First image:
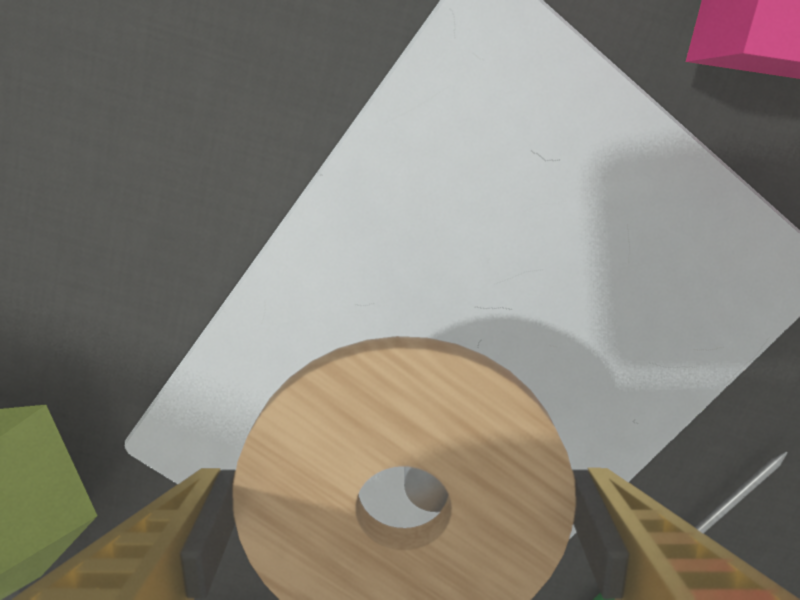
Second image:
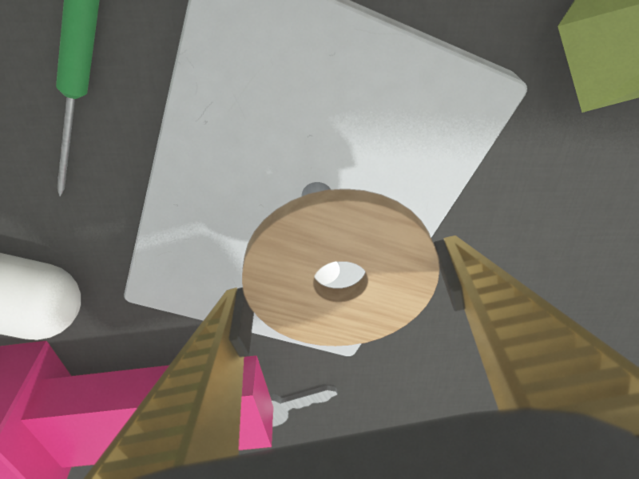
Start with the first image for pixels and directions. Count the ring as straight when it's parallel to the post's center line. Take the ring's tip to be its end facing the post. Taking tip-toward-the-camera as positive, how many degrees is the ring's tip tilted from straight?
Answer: -2 degrees
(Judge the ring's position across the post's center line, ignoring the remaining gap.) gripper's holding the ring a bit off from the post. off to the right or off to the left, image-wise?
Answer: to the left
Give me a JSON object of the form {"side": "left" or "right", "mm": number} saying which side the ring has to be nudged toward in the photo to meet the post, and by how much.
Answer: {"side": "right", "mm": 4.7}
